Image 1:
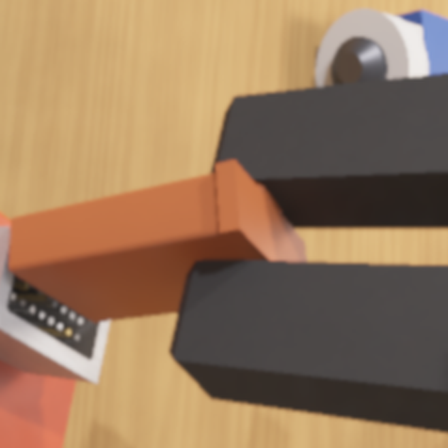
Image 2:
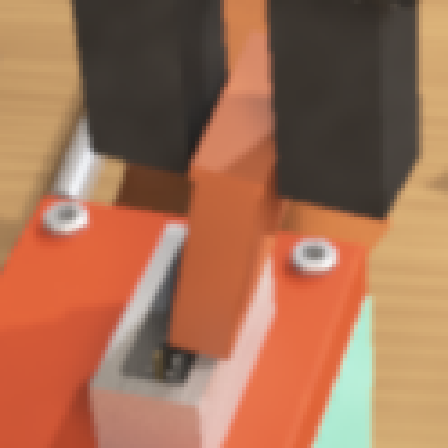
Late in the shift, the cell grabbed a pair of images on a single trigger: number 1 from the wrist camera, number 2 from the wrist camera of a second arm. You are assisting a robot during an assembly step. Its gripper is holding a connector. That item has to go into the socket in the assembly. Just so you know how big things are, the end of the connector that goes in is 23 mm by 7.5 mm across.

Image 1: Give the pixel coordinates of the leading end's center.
(54, 273)
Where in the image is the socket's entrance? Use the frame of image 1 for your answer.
(58, 310)
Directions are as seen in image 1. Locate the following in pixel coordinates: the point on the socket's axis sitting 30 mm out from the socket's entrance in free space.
(288, 329)
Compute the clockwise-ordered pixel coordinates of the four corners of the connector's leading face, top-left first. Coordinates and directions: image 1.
(9, 215), (95, 275), (94, 324), (6, 270)
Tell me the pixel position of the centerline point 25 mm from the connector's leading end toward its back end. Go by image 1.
(244, 241)
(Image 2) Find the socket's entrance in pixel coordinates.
(182, 309)
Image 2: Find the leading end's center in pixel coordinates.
(224, 286)
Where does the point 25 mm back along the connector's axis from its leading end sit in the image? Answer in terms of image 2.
(253, 127)
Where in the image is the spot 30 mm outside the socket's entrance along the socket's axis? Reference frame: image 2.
(162, 107)
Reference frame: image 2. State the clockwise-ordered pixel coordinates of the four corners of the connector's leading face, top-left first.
(220, 214), (279, 231), (229, 363), (166, 345)
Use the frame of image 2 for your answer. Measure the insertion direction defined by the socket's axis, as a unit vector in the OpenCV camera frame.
[0.05, 0.82, 0.57]
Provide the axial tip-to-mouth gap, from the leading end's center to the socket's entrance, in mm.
0.9 mm
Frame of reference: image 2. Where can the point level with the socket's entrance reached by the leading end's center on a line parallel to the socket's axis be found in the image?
(225, 291)
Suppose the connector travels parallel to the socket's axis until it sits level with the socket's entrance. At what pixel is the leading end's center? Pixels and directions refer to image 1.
(49, 272)
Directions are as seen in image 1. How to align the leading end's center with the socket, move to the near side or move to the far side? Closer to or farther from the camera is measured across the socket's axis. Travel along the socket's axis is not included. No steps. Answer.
Far side
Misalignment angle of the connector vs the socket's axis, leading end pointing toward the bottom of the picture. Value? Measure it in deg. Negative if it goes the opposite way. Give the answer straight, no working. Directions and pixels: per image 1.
11
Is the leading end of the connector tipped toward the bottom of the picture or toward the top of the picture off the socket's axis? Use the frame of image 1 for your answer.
Down
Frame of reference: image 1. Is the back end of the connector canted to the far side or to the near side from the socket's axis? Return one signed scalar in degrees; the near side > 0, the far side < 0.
-3
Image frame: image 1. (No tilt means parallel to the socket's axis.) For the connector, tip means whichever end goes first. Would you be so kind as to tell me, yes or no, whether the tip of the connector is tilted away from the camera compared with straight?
No
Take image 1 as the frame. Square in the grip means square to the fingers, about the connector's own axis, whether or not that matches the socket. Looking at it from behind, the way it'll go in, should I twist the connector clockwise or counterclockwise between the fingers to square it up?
clockwise
